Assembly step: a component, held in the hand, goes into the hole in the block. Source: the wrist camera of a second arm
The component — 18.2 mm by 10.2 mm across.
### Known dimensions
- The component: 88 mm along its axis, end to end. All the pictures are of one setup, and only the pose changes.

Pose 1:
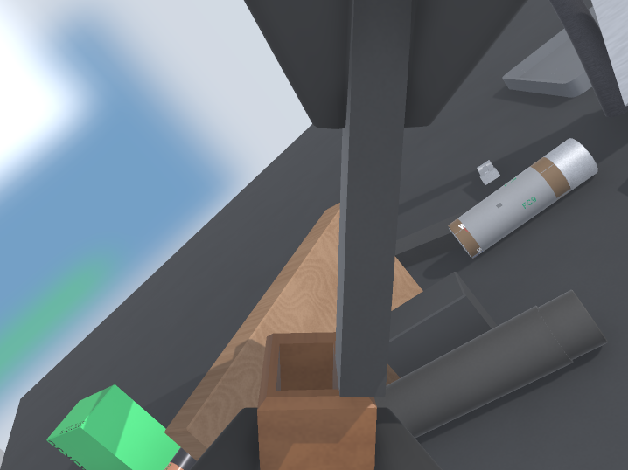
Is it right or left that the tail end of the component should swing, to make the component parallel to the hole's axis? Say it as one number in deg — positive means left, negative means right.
+1

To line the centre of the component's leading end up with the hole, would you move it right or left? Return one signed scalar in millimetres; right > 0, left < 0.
-12.7

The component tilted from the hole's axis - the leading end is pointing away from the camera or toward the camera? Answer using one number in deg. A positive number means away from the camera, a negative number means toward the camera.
0

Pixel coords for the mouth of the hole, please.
(307, 364)

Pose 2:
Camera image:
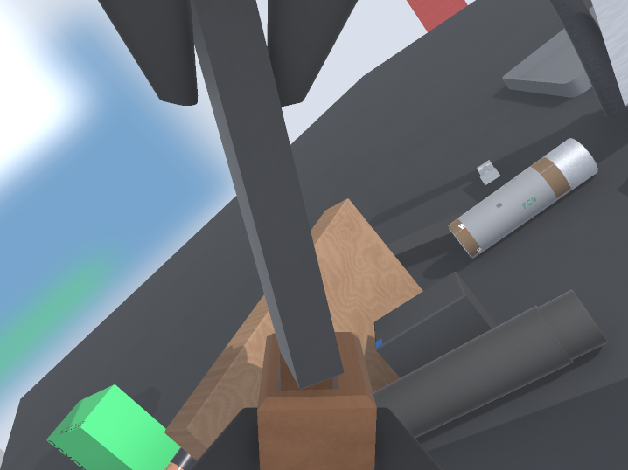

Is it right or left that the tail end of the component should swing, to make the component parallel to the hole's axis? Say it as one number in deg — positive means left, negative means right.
-12

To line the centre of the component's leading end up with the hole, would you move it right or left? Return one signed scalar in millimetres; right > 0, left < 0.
-0.9

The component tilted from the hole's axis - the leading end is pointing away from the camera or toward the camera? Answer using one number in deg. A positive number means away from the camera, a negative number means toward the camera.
0

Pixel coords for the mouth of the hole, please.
(307, 364)

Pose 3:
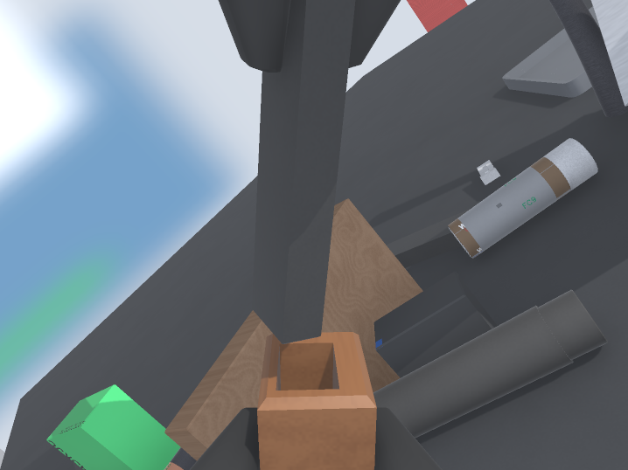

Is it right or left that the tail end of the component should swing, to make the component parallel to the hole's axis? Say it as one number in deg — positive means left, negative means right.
+5

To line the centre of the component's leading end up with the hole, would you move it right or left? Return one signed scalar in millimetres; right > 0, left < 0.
+5.3

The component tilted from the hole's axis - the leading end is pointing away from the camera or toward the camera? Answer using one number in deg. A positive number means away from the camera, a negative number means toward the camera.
+3

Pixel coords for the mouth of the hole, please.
(307, 364)

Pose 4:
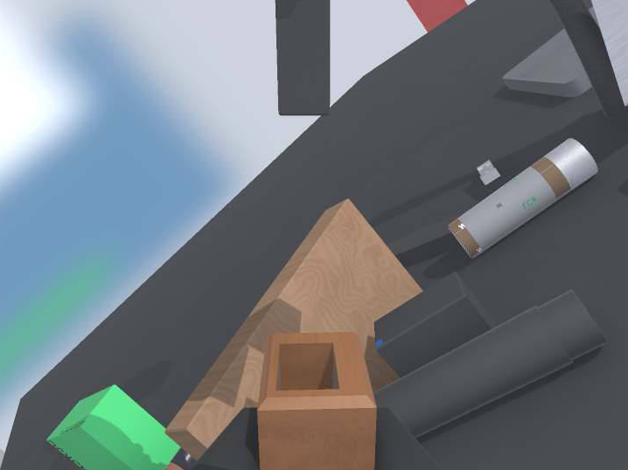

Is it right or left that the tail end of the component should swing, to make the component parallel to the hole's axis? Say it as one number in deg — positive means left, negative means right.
0

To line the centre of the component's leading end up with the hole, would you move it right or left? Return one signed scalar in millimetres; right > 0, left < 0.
0.0

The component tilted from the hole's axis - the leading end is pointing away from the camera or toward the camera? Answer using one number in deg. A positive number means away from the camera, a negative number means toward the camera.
0

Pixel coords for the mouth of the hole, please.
(307, 364)

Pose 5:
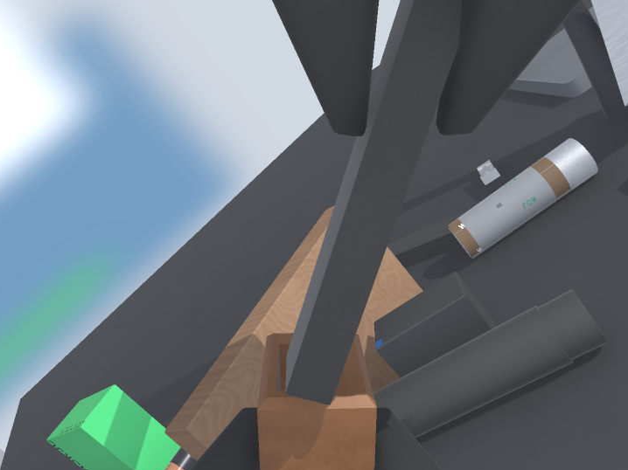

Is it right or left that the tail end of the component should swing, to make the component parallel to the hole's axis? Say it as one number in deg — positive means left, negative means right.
+17

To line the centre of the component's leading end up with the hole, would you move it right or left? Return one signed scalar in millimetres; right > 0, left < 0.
+0.2

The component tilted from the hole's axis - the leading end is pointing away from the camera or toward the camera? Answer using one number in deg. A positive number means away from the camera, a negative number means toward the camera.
-2

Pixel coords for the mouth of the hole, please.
(307, 364)

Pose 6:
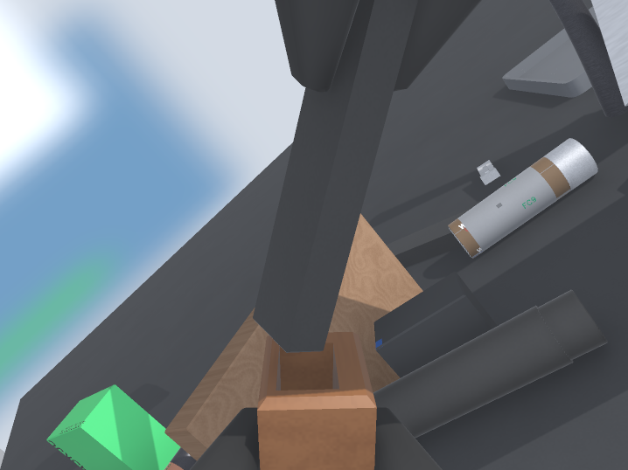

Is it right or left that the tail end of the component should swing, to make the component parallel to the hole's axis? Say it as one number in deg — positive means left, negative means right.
+14

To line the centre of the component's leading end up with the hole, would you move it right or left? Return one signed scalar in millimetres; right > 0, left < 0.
+5.0

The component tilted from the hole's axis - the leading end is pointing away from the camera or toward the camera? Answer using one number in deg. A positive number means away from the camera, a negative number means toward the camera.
-4

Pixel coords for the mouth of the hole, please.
(307, 364)

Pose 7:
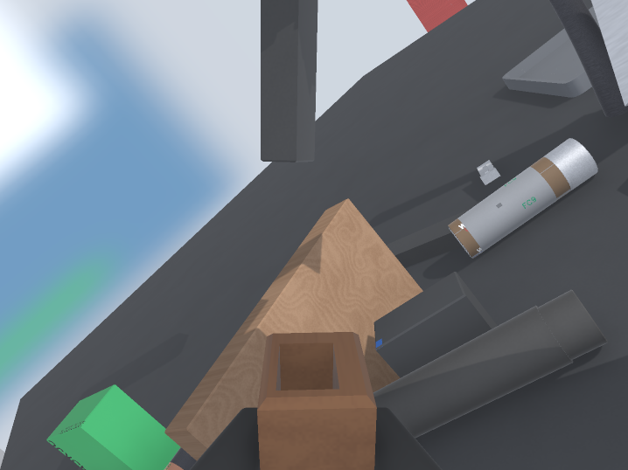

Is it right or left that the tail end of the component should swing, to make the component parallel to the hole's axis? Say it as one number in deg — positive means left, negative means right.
+2

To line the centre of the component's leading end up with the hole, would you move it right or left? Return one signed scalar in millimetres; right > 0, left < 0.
+3.9

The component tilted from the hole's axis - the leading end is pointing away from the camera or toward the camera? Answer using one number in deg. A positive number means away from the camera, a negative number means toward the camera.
-6

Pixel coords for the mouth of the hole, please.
(307, 364)

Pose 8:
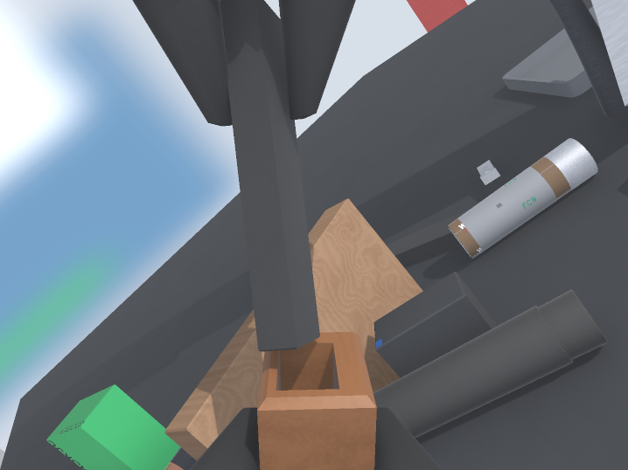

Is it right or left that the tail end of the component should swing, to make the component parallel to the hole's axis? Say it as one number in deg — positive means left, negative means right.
-6

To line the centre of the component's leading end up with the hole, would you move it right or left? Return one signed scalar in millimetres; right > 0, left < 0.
+4.0

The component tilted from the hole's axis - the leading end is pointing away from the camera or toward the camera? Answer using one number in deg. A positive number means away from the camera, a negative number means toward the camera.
-20

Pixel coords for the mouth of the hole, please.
(307, 364)
